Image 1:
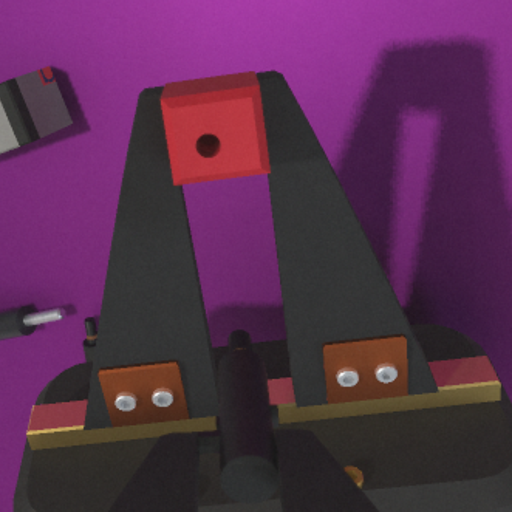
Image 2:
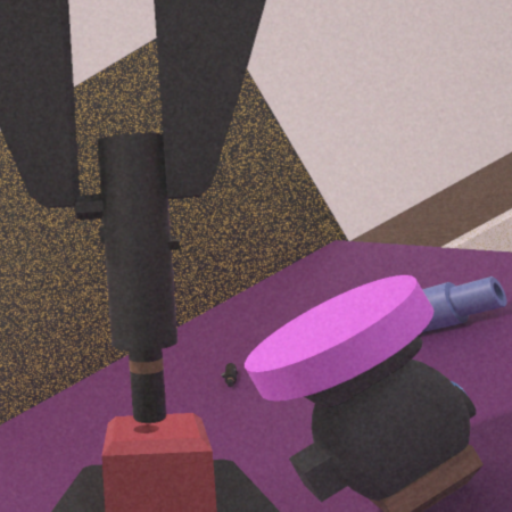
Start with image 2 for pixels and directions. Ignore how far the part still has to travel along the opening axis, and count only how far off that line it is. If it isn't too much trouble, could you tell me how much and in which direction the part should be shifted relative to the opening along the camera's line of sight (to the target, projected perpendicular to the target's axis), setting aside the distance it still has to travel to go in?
29.6 mm away from the camera
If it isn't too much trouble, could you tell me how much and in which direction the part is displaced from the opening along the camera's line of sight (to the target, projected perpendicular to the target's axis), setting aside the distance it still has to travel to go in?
29.6 mm toward the camera
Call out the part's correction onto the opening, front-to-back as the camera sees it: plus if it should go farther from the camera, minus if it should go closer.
+29.6 mm
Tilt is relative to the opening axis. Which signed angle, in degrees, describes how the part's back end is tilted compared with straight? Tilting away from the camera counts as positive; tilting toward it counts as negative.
-4°
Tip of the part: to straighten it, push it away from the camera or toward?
Toward
